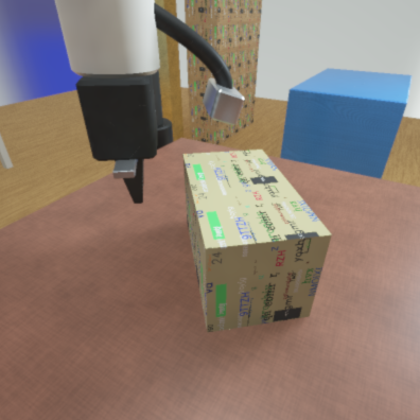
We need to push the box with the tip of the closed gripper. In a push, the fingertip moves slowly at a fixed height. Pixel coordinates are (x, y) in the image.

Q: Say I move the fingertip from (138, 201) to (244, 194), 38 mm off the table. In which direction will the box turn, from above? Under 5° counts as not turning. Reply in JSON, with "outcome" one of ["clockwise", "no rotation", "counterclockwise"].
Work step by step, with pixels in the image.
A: In the image, it goes mostly right.
The center of mass is at (239, 226).
The push's line passes above the center of mass.
Pushing right, above the center of mass, turns it clockwise.
Answer: {"outcome": "clockwise"}
